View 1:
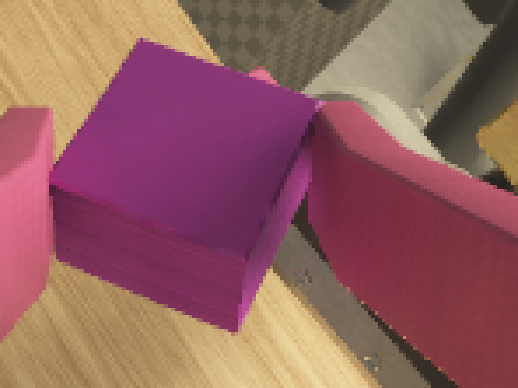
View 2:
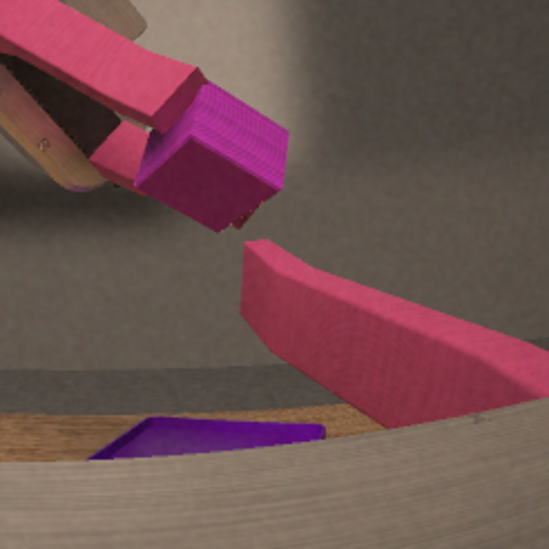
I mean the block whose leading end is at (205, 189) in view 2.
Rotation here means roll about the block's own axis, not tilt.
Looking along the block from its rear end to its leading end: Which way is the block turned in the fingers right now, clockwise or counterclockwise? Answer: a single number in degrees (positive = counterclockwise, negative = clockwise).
-27.3
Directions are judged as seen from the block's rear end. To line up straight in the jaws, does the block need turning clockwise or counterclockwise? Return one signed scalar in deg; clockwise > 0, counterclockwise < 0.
-27.3
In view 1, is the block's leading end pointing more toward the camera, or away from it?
away
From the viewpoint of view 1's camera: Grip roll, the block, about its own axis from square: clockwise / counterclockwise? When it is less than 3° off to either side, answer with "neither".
clockwise
